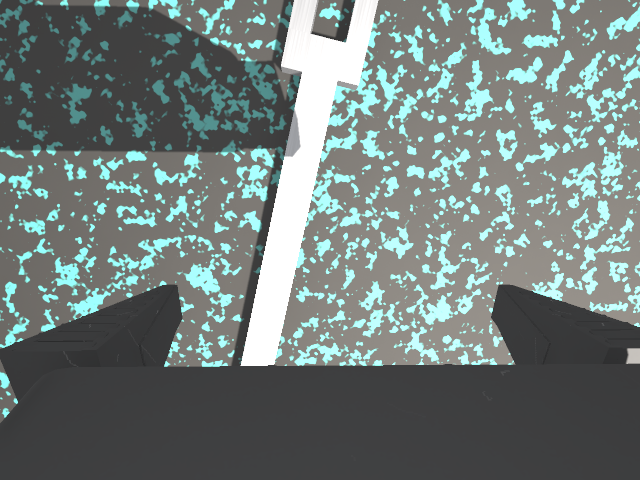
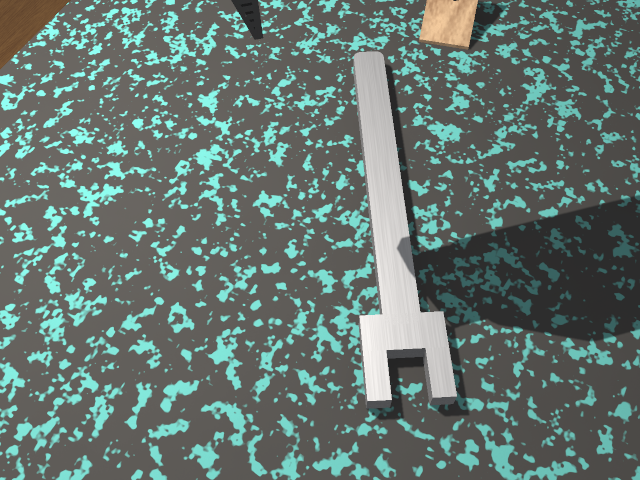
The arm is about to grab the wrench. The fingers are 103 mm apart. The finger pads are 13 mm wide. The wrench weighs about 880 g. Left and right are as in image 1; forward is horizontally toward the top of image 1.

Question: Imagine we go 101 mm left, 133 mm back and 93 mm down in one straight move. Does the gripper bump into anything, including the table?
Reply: No
